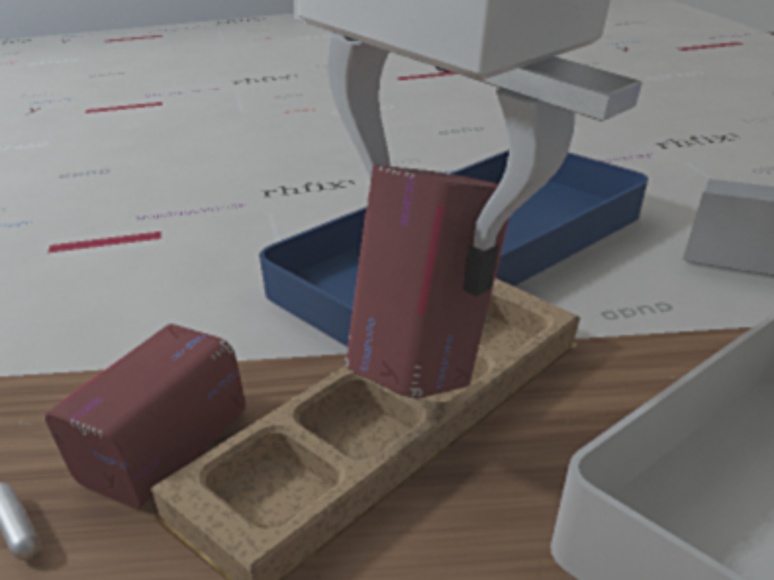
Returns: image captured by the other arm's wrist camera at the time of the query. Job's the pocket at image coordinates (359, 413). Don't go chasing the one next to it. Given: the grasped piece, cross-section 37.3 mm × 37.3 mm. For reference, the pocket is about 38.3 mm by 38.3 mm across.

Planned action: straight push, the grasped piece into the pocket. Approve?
No. Swing the grasped piece's back end 7° left and 19° towards the camera, pivoting on its leading end. Turn it 3° counterclockwise, as seen from its back end. Move the grasped piece 17.7 mm left and 1.5 mm towards the camera. Then guide it straight in.

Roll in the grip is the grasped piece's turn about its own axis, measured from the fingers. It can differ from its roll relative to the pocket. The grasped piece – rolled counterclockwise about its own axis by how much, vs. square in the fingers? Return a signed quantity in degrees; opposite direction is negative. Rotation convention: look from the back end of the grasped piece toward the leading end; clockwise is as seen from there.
0

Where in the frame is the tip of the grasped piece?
[407, 376]

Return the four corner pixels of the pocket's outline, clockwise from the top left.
[290, 414], [357, 370], [429, 412], [362, 462]

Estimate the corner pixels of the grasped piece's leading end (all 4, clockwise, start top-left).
[340, 366], [403, 355], [474, 385], [412, 400]

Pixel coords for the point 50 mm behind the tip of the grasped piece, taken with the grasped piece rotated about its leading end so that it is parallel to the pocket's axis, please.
[417, 247]

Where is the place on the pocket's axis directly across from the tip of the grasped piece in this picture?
[360, 376]

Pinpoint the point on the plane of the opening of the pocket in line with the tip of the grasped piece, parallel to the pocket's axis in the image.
[405, 412]
